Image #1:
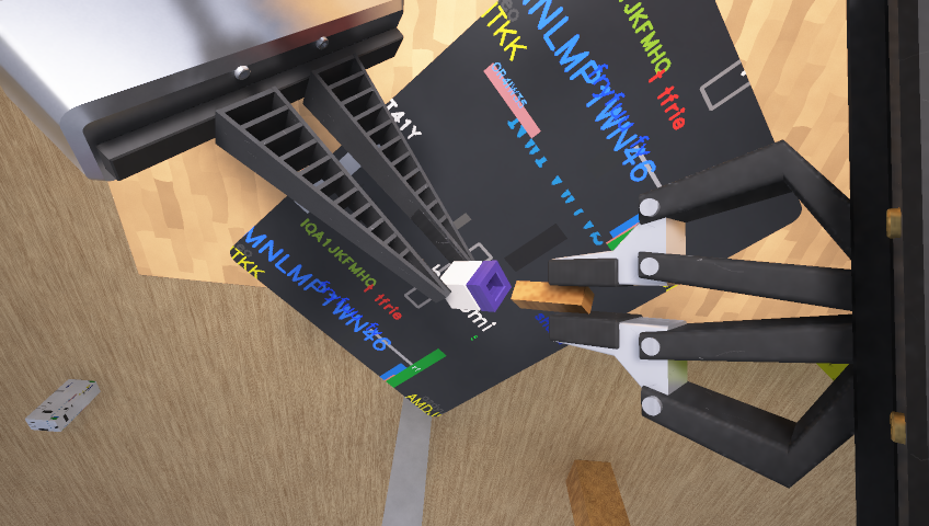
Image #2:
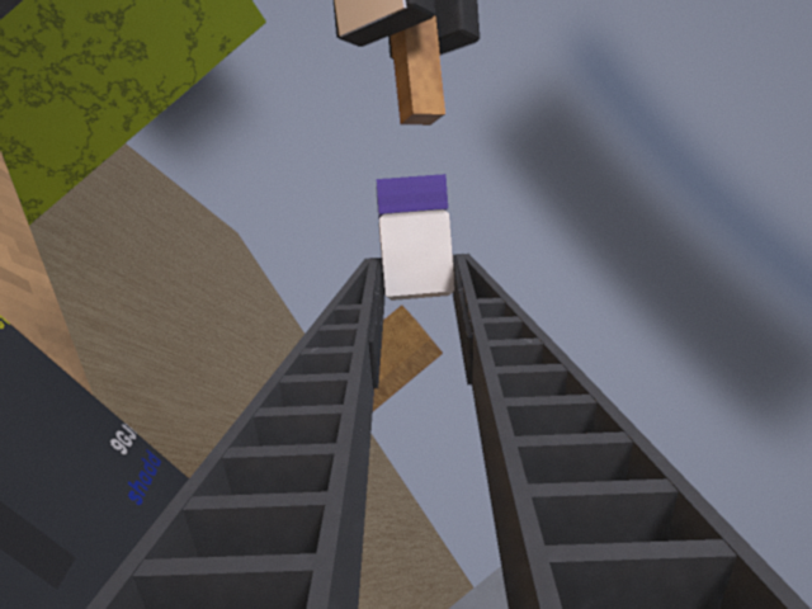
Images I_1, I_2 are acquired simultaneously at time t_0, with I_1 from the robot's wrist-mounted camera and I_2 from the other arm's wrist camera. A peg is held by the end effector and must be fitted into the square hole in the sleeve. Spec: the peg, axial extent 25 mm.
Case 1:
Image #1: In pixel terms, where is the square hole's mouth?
(496, 286)

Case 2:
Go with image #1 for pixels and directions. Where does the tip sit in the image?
(518, 294)

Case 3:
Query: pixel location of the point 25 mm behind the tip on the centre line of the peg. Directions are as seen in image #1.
(586, 299)

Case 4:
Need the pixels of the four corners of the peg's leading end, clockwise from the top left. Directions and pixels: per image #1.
(516, 280), (526, 290), (520, 308), (510, 299)

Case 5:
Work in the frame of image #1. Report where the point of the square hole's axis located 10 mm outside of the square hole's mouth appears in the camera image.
(517, 286)

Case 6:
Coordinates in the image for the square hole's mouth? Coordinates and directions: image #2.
(408, 181)

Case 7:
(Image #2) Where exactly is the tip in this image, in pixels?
(422, 119)

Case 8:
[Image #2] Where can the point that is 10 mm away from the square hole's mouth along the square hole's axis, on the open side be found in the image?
(405, 132)

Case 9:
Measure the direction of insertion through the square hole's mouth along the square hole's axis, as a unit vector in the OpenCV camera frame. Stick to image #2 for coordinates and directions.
[0.08, 0.99, 0.08]

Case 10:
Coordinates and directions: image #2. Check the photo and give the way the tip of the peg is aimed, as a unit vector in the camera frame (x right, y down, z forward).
[0.11, 0.99, 0.02]

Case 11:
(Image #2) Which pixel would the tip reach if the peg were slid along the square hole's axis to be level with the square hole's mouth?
(427, 180)

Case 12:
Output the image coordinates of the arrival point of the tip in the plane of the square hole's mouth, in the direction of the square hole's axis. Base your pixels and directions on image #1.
(491, 293)

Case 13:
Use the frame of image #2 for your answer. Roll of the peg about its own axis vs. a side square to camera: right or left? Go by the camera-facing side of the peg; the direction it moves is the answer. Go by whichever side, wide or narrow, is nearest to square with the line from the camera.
right

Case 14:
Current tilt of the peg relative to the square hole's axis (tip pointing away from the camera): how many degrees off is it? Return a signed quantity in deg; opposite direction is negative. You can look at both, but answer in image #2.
-3.1

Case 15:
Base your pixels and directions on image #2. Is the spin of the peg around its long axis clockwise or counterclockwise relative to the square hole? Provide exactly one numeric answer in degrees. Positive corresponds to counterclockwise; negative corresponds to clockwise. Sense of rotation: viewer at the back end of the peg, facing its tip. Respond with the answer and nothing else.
19.3

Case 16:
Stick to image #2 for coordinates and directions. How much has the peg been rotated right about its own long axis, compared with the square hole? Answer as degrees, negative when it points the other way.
19.3

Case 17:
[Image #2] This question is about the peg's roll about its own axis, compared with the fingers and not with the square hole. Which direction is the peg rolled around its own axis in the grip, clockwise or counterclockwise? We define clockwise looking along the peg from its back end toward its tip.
clockwise

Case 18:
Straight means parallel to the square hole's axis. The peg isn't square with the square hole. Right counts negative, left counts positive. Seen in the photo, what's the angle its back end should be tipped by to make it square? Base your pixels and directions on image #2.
-1.6°

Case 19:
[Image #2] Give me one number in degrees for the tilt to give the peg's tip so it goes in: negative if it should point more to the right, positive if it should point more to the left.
+1.6°

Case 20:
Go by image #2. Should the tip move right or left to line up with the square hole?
left
